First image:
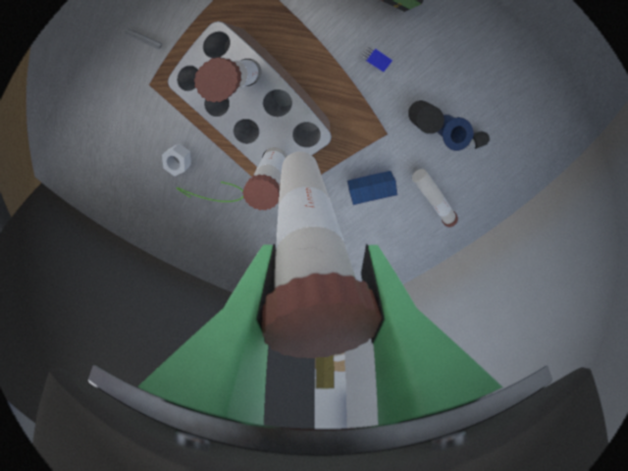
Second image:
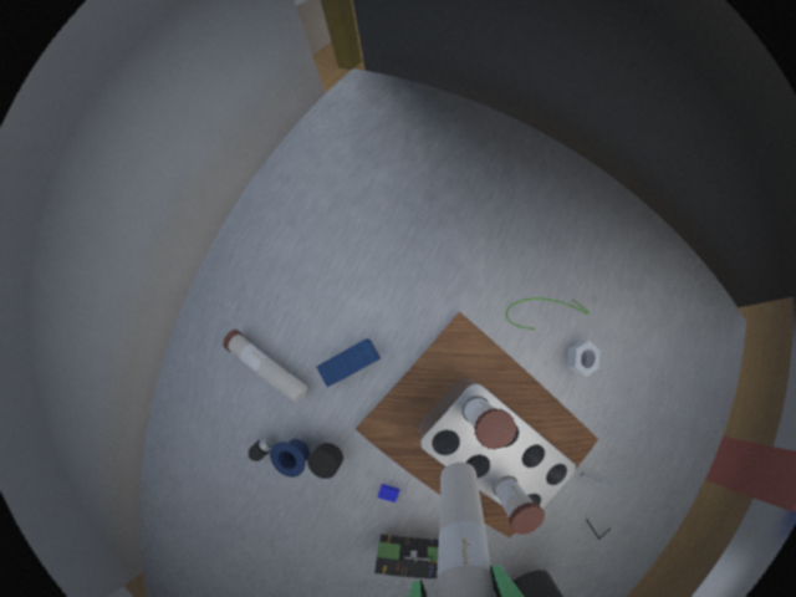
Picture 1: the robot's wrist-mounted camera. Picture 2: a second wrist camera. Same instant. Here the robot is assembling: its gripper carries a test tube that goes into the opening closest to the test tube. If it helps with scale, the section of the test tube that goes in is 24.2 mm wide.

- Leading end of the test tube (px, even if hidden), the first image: (299, 167)
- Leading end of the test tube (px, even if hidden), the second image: (458, 475)
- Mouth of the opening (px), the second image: (446, 442)
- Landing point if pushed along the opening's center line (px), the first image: (305, 135)
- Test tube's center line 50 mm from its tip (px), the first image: (304, 201)
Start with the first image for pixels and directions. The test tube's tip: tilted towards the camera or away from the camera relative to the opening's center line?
Away
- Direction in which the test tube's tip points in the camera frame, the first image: [-0.13, -0.63, 0.77]
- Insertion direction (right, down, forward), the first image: [0.00, -0.74, 0.68]
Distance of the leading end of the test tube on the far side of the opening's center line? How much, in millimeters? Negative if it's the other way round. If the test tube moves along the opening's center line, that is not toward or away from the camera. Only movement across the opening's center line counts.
0.4
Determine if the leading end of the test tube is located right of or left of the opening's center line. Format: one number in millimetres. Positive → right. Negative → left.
-0.8
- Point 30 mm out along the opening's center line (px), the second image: (450, 454)
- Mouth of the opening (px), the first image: (306, 135)
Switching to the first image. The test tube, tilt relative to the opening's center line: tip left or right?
Left
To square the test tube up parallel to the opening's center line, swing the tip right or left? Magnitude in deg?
Right, 6 deg
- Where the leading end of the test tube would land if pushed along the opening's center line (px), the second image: (447, 442)
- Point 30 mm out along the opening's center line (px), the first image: (304, 146)
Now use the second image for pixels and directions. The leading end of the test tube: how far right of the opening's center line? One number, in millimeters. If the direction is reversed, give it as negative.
0.9
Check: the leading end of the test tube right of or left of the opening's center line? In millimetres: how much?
Right, 0.9 mm
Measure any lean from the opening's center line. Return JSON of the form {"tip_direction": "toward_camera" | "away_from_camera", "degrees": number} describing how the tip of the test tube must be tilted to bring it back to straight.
{"tip_direction": "away_from_camera", "degrees": 7}
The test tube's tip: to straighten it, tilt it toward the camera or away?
Away, by 7°.
